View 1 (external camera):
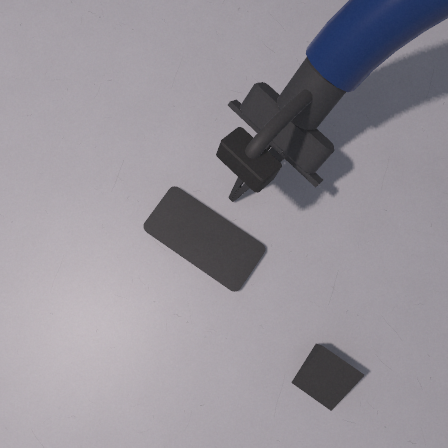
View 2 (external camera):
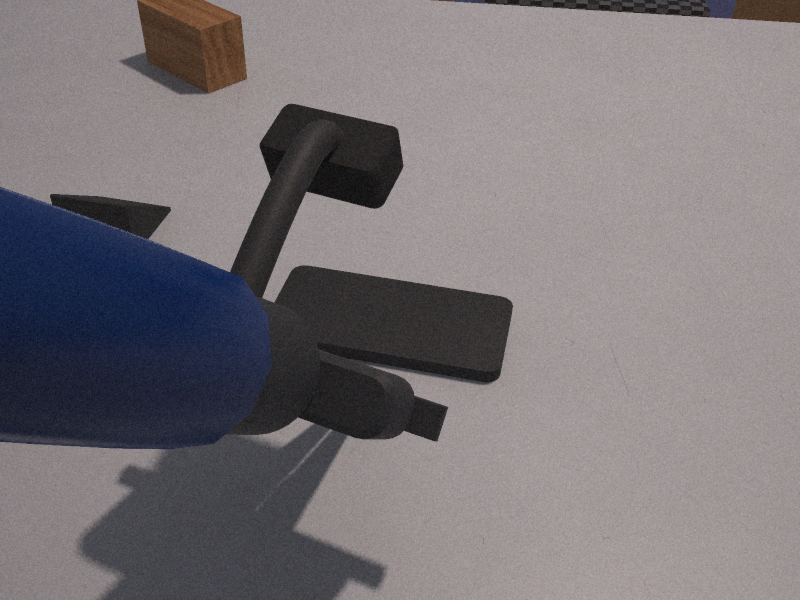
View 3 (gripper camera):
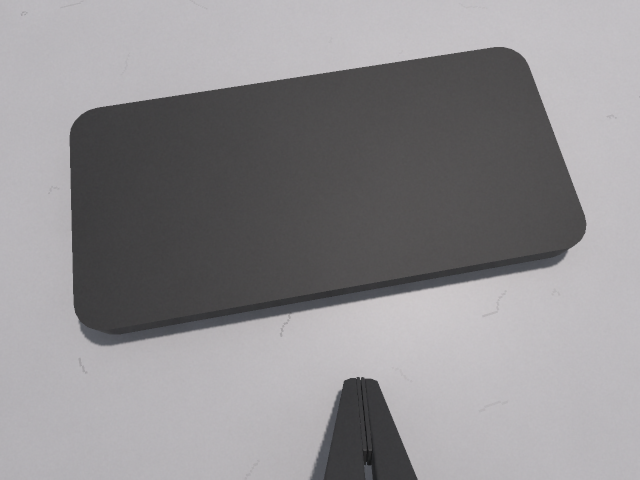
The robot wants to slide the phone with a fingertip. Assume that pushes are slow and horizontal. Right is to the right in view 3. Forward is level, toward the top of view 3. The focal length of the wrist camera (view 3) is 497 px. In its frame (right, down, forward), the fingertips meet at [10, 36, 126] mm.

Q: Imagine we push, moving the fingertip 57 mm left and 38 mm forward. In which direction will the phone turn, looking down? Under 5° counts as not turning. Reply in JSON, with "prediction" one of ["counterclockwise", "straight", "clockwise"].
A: {"prediction": "clockwise"}

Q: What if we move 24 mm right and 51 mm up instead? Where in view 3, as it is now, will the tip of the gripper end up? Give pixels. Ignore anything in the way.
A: [536, 370]
